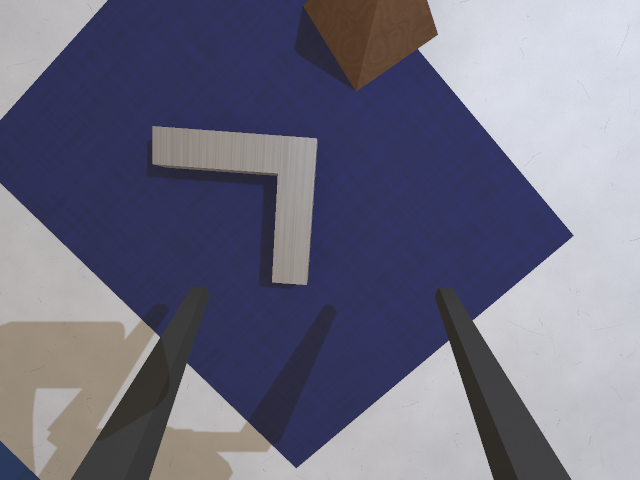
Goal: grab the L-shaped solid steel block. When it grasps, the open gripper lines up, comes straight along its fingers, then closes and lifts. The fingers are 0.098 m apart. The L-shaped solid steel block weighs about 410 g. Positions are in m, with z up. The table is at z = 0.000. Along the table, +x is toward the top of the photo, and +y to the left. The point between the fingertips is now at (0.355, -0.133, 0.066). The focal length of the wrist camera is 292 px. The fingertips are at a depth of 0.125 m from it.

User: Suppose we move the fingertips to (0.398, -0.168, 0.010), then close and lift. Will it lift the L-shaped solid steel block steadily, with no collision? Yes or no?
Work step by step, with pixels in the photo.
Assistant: Open fingertips: (298, 193) and (462, 194)
Their height above the table: 0.010 m
Way in: a finger hits the L-shaped solid steel block at (290, 204).
Answer: No

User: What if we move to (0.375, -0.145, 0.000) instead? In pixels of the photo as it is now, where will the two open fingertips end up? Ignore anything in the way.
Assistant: (263, 231) and (416, 231)

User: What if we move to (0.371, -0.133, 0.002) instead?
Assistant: (245, 237) and (398, 238)

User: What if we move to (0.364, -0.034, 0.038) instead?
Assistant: (38, 257) and (225, 258)

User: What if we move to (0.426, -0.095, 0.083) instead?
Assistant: (68, 103) and (355, 103)

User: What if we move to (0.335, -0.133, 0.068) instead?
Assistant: (208, 336) and (436, 337)

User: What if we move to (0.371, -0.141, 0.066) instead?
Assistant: (225, 254) and (457, 255)

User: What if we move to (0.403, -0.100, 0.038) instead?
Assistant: (160, 181) and (354, 181)
